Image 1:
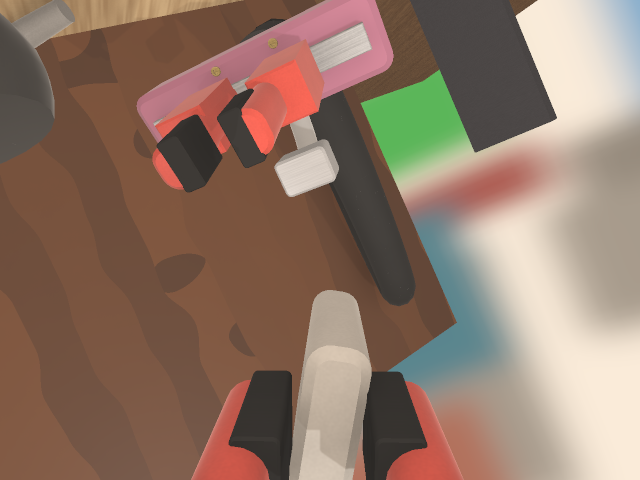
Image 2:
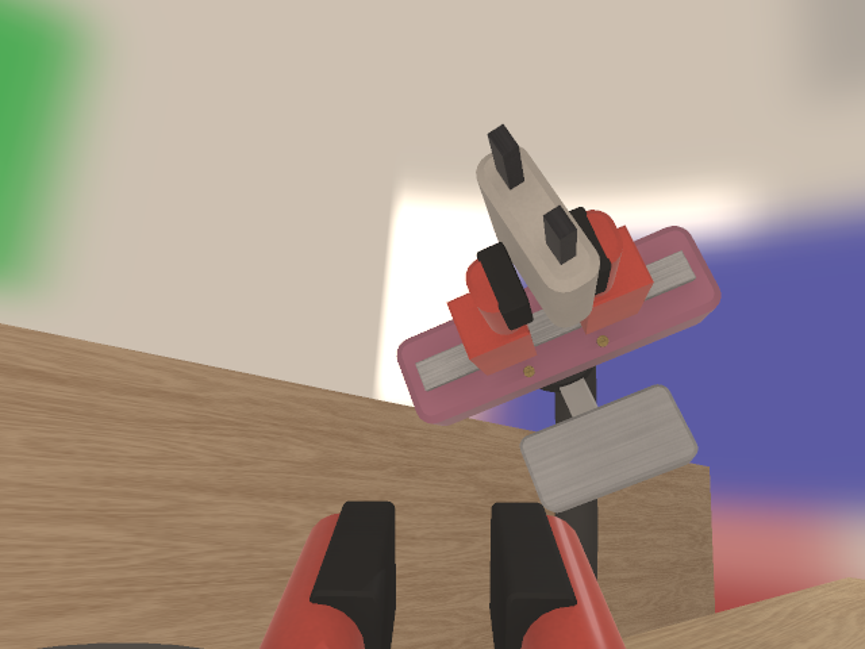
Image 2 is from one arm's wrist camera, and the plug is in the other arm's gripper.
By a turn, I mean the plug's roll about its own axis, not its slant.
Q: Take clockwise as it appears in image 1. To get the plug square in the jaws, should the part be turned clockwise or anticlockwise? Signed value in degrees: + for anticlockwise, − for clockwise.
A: 9
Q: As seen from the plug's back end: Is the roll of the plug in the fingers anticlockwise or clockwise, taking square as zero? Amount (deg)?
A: 9 degrees clockwise
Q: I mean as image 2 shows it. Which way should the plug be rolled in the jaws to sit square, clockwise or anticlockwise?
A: Clockwise
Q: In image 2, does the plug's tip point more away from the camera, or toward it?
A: Toward
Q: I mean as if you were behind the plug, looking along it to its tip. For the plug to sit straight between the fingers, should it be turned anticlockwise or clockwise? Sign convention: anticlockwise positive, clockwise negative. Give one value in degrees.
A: 9
